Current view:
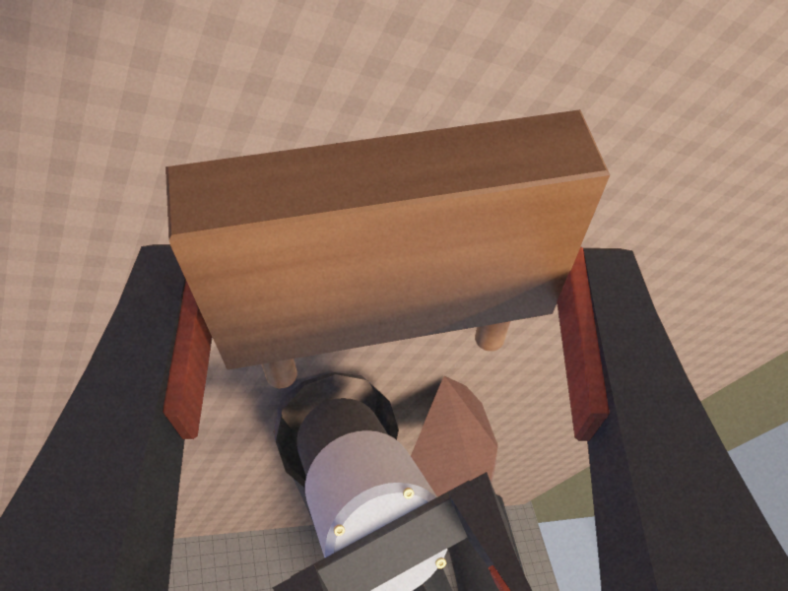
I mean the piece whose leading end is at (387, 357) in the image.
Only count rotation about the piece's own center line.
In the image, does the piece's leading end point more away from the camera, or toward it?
Away
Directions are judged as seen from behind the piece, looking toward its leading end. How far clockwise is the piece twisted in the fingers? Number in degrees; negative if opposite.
-11
